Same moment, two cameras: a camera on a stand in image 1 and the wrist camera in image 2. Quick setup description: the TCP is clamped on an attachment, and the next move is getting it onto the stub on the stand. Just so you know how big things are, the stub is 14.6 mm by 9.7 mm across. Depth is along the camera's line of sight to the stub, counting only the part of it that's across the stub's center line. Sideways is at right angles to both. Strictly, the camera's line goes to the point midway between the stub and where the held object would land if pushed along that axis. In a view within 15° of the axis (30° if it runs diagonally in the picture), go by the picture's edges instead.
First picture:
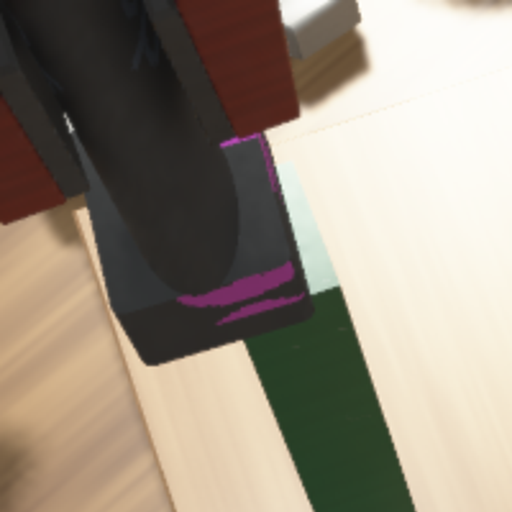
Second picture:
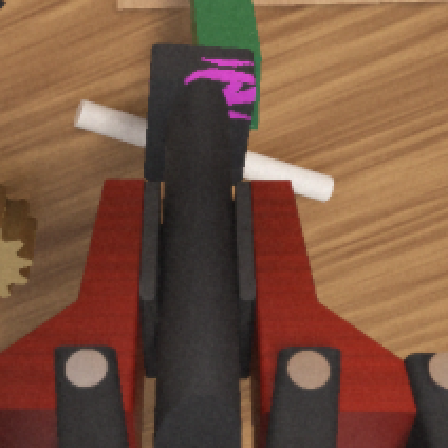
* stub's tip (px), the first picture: x=264, y=238
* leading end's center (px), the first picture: x=207, y=251
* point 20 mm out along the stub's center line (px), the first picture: x=210, y=95
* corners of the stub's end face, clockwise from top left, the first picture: x=189, y=194, x=292, y=160, x=340, y=284, x=234, y=320
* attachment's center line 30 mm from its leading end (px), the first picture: x=99, y=35
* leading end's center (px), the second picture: x=197, y=97
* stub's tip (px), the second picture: x=229, y=95
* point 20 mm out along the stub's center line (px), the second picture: x=238, y=181
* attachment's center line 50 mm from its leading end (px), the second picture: x=197, y=360
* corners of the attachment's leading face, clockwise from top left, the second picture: x=151, y=41, x=254, y=48, x=239, y=149, x=145, y=143
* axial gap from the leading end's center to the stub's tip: 0.6 mm
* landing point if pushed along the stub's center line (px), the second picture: x=197, y=95
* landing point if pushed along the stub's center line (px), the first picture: x=209, y=255
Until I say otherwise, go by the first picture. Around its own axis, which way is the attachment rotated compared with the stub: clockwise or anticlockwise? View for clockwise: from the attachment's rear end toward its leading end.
clockwise
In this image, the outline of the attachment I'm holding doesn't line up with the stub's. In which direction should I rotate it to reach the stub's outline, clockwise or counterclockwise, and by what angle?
Counterclockwise, 4.6°.
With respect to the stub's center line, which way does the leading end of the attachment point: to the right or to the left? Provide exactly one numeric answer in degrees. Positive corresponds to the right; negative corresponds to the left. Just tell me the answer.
2.6
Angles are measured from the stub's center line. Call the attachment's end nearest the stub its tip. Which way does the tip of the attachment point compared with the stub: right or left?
Right
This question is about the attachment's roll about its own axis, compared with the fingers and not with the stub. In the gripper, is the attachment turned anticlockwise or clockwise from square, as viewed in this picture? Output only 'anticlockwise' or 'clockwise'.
clockwise
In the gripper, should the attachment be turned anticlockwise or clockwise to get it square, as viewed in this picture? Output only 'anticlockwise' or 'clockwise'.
anticlockwise
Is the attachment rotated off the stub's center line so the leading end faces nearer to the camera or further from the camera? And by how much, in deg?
further, 0.4°
